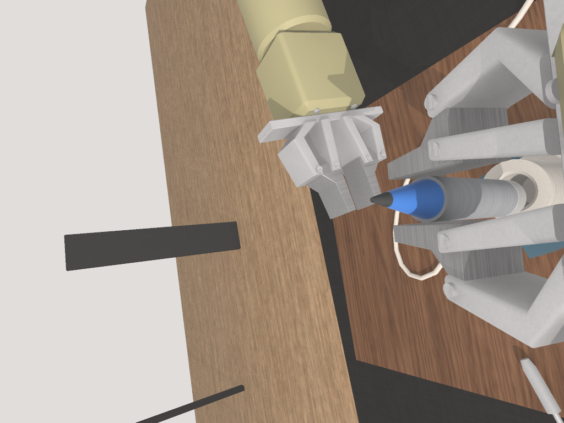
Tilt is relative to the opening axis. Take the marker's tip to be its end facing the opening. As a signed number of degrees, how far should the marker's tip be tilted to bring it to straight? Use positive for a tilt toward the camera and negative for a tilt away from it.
+2°
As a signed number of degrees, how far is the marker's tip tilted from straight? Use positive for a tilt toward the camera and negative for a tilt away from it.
-2°
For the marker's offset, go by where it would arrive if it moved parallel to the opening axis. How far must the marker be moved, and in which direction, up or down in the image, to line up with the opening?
3.4 mm up
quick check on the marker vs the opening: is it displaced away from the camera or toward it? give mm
toward the camera, 1.8 mm
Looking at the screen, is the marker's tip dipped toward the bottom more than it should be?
Yes
